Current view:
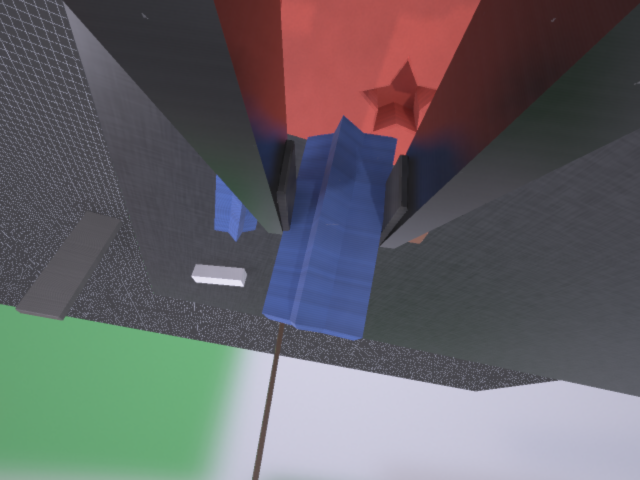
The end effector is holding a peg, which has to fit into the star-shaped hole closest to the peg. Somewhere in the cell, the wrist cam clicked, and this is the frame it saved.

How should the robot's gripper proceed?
Swing the peg's rear end 11.4 deg right and 19.4 deg closer to the camera, pivoting on its leading end. Roll it 10.6 deg clockwise, as seen from its rear end. Shift the peg 18 mm right and 9 mm farther from the camera. Then push it straight in.
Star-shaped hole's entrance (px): (400, 104)
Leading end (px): (353, 143)
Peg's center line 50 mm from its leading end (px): (323, 282)
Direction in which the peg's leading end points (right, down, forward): [0.22, -0.95, 0.23]
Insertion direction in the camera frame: [0.09, -0.81, 0.57]
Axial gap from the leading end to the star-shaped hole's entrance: 36 mm
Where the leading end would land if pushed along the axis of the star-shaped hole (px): (356, 90)
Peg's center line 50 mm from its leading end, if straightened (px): (348, 266)
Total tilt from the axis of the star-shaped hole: 22.4 deg
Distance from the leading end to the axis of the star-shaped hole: 20 mm
